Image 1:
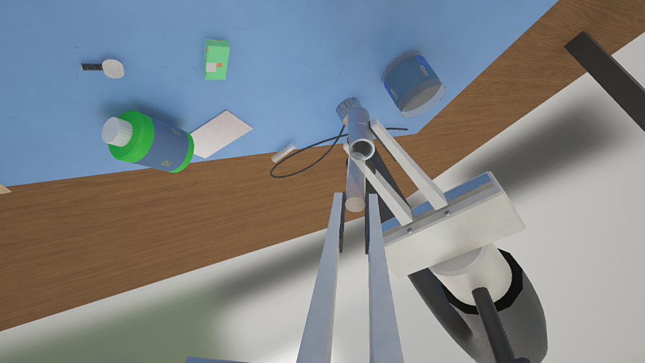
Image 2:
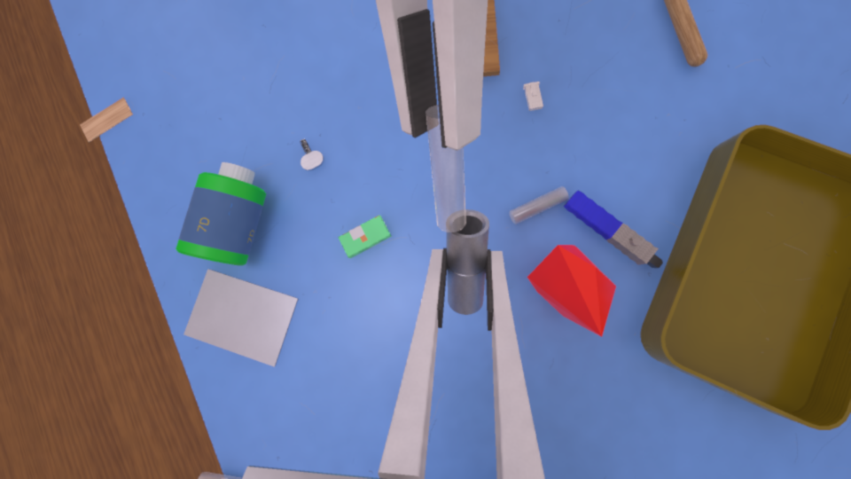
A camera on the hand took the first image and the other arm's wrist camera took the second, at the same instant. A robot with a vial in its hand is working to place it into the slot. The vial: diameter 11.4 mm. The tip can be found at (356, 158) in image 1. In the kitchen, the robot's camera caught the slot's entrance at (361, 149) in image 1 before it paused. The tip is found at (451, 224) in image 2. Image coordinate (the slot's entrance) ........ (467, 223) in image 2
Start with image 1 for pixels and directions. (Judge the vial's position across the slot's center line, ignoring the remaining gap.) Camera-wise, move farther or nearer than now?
Nearer
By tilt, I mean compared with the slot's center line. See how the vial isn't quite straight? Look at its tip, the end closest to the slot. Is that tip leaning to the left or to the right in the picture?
Right
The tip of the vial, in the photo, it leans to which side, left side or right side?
right
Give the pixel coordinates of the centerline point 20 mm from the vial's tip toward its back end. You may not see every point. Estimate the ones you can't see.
(356, 176)
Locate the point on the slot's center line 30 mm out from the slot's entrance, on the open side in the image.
(364, 177)
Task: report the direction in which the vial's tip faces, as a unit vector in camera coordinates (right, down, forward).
[0.11, -0.62, 0.77]
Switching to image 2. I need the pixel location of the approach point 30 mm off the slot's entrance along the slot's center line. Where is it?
(469, 157)
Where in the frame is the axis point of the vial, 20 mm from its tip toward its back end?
(448, 180)
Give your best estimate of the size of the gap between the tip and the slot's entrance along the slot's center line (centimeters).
0.2
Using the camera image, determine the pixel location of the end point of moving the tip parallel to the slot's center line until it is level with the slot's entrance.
(451, 227)
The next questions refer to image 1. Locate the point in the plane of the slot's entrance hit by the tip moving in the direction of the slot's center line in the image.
(356, 157)
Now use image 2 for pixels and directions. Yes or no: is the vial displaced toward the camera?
Yes
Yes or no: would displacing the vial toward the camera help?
No
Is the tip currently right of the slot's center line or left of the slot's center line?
Left
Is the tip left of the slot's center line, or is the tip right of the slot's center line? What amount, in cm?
0.6 cm left
